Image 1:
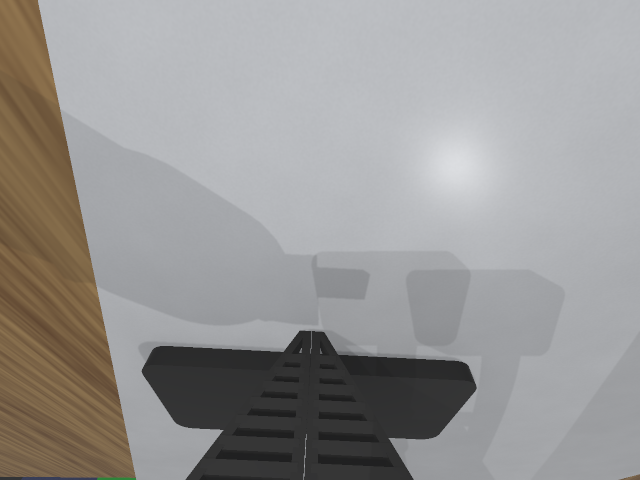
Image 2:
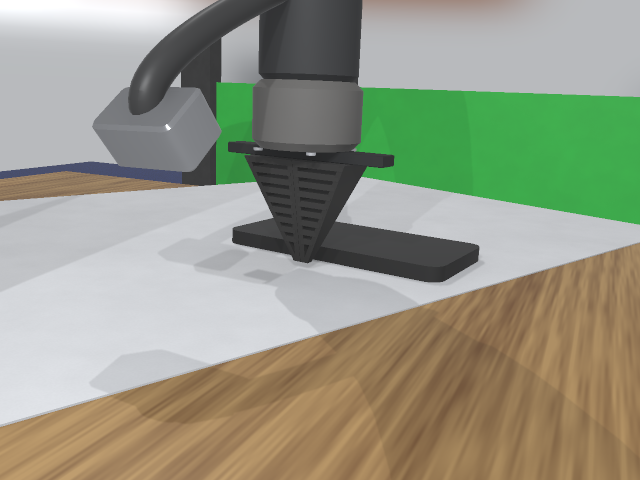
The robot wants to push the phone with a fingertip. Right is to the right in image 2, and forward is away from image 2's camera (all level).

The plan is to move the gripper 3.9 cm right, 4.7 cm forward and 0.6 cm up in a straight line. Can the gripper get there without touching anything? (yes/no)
no
